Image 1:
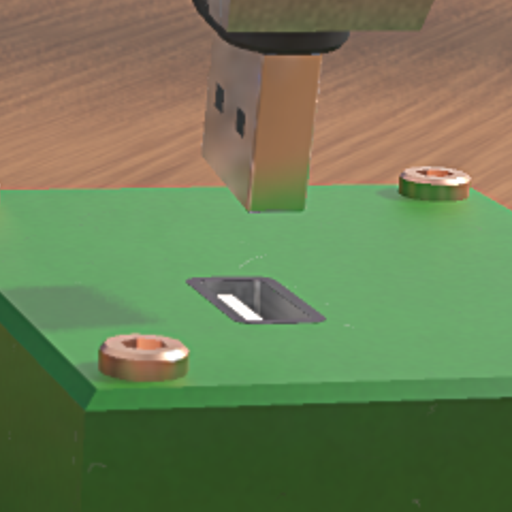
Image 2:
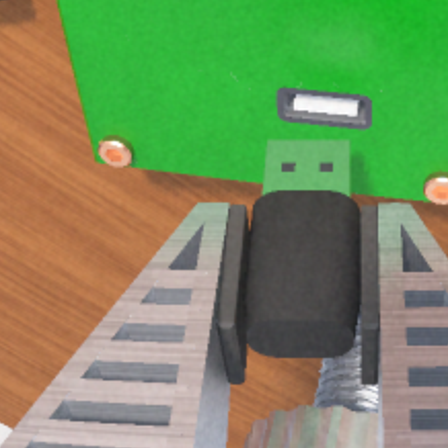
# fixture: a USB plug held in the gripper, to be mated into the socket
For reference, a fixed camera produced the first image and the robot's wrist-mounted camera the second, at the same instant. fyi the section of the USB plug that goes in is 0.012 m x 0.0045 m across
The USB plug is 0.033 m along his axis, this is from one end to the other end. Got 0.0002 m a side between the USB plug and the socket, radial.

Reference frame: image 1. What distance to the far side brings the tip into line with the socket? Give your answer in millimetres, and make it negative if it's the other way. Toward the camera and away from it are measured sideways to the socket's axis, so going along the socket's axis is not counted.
-0.5
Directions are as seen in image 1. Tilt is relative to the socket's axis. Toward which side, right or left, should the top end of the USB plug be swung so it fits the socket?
left
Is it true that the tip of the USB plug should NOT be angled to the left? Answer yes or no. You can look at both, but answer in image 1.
yes
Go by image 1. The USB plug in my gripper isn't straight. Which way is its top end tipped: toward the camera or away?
Toward the camera.
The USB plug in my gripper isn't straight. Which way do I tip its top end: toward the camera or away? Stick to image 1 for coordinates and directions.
Away from the camera.
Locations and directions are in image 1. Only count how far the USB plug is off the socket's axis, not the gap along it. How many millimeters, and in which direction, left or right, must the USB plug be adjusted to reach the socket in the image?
0.7 mm, right
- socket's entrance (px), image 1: [254, 299]
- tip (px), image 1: [252, 184]
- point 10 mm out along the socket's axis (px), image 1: [262, 165]
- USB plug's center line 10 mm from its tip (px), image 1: [265, 52]
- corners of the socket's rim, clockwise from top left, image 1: [198, 281], [260, 279], [312, 319], [248, 321]
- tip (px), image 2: [309, 149]
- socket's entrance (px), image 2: [324, 108]
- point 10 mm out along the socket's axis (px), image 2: [312, 155]
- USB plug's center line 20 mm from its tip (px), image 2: [304, 257]
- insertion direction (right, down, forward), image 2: [0.15, -0.64, 0.76]
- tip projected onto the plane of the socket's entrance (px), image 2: [319, 110]
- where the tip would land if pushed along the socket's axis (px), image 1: [245, 297]
